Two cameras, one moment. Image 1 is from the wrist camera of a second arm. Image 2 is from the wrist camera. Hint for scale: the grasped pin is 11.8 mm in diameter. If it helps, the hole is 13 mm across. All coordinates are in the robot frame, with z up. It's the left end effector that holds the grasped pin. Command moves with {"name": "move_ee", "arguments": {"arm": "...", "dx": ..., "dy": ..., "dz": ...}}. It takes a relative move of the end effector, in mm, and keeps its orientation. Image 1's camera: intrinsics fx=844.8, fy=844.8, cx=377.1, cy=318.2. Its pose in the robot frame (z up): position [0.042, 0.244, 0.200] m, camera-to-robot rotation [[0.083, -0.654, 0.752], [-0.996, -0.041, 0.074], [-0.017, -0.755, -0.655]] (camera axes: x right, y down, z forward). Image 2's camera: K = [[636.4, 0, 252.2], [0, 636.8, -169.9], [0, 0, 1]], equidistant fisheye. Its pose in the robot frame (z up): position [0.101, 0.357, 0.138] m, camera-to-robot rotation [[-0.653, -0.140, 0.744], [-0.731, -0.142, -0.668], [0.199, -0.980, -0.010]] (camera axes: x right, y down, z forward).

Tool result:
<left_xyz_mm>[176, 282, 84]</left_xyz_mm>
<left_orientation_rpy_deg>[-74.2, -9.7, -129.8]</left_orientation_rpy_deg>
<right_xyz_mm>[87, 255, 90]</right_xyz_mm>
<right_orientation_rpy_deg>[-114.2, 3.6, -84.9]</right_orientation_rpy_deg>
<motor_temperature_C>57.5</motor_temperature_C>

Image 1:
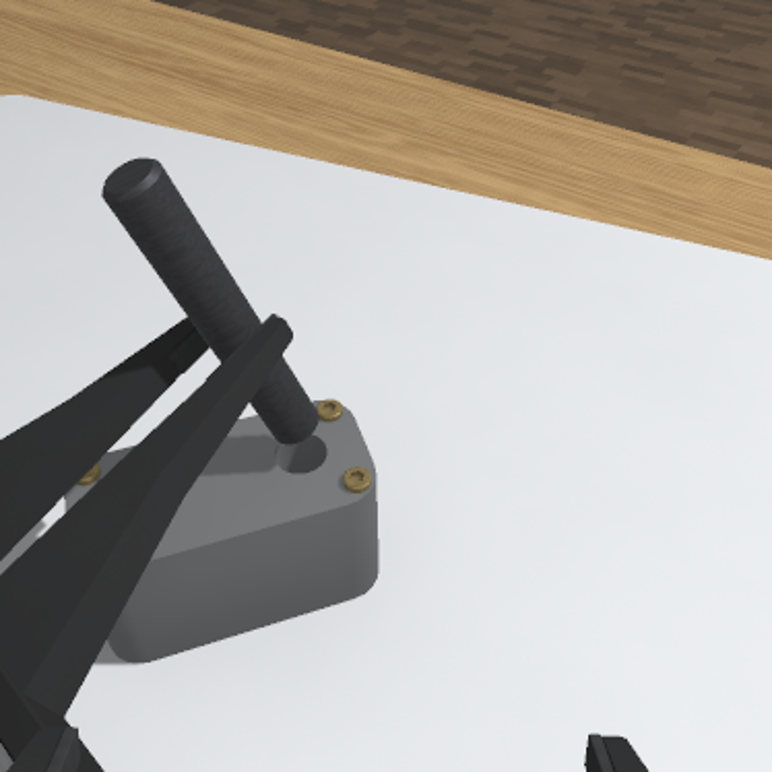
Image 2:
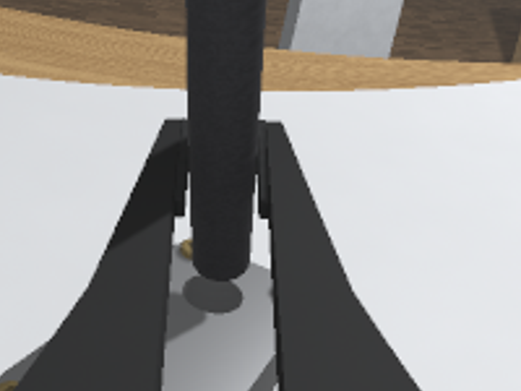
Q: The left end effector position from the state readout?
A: [176, 282, 84]

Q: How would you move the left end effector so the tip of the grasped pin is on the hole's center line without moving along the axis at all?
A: {"name": "move_ee", "arguments": {"arm": "left", "dx": 0, "dy": 0, "dz": 0}}

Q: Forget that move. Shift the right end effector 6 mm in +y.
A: {"name": "move_ee", "arguments": {"arm": "right", "dx": 0, "dy": 6, "dz": 0}}
